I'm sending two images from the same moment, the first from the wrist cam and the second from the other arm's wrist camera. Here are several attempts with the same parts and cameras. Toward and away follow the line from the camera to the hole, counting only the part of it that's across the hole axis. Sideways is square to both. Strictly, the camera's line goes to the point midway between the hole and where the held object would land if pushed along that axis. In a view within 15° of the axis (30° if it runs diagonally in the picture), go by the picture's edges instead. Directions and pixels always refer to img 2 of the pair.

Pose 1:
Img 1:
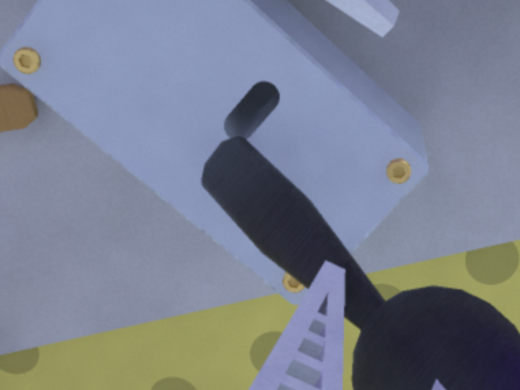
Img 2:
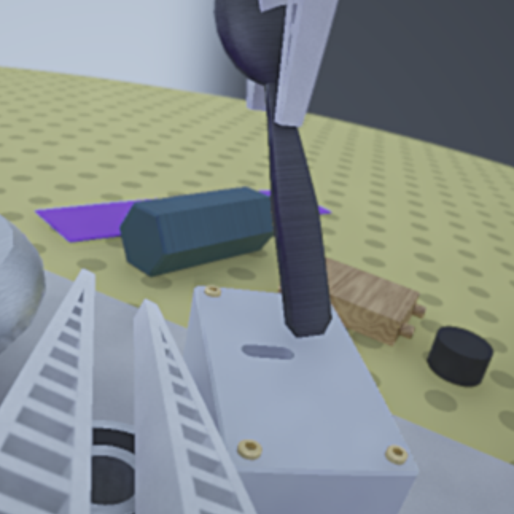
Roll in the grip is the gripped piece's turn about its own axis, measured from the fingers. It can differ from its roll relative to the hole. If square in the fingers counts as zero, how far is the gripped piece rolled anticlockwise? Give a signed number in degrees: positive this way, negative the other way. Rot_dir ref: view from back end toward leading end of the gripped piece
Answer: -14

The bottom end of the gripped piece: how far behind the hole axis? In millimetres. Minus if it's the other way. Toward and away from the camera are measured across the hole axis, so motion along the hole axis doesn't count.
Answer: 4.2

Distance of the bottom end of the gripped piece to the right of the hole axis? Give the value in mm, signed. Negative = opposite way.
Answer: 10.1

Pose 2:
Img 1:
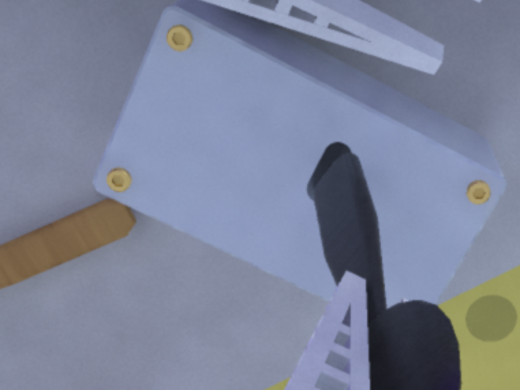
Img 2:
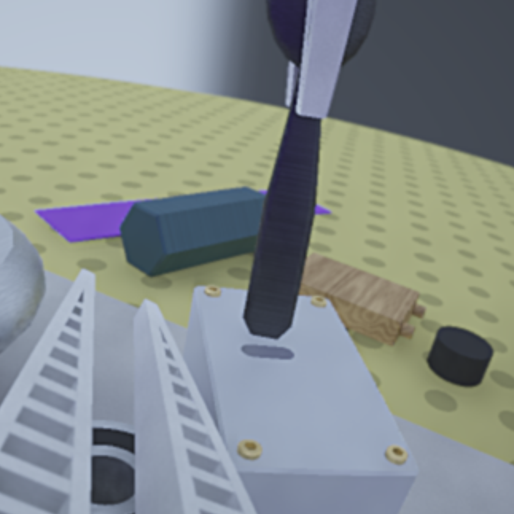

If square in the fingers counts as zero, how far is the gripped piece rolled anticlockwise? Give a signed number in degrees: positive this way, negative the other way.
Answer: -12

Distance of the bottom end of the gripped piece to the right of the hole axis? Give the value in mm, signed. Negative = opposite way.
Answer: -2.1
